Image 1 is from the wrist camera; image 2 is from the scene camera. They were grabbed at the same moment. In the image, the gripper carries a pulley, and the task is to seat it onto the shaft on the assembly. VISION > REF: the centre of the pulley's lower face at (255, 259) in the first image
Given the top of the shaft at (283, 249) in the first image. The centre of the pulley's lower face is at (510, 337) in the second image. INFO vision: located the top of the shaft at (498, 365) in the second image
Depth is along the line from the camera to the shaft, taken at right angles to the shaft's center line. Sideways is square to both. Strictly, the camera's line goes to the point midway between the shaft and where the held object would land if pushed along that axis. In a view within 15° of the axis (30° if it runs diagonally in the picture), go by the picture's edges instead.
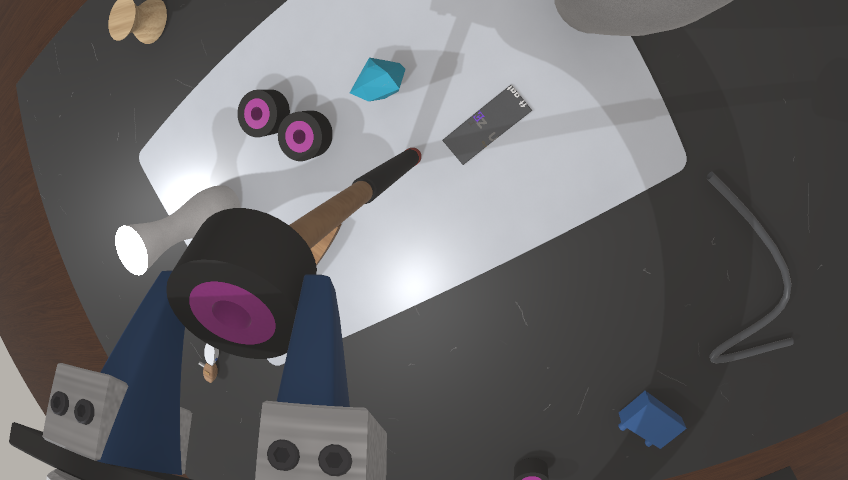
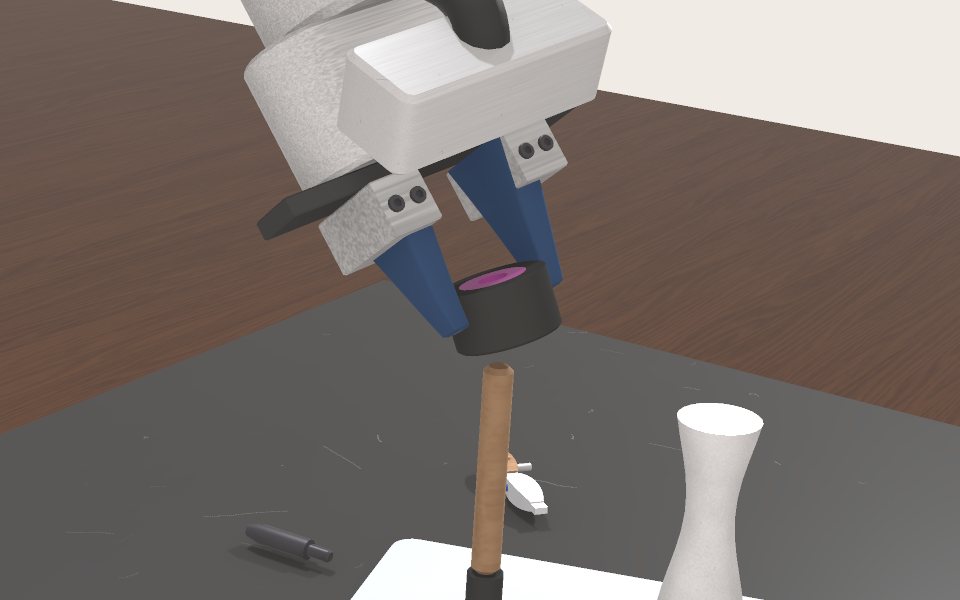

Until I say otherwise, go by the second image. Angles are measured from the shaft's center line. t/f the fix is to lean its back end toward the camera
true
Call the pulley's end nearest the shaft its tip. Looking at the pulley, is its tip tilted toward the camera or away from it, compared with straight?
toward
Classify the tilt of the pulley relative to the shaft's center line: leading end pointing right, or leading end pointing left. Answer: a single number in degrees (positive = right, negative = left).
20
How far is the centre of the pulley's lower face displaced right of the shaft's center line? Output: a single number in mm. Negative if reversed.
2.7
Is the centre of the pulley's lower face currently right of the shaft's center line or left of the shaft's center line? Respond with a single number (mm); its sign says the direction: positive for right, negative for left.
2.7
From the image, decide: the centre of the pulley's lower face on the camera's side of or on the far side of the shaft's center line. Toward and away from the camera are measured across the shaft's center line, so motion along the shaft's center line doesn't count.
Far side
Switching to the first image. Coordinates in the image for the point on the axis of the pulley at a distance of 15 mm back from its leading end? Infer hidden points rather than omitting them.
(236, 303)
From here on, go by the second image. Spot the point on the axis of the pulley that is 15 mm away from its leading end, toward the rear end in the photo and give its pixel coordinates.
(495, 289)
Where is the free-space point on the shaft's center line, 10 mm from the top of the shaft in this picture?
(501, 333)
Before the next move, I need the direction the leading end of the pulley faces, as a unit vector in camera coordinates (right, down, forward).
[0.28, 0.94, 0.19]
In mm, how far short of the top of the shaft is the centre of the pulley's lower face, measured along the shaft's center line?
8.0 mm
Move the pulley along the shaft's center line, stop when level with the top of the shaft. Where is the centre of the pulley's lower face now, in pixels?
(508, 363)
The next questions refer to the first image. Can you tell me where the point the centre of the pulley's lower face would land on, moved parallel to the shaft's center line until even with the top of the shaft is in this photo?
(271, 248)
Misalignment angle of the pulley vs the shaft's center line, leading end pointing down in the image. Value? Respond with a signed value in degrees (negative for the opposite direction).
-21
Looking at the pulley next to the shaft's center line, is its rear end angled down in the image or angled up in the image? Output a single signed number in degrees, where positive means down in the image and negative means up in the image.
21
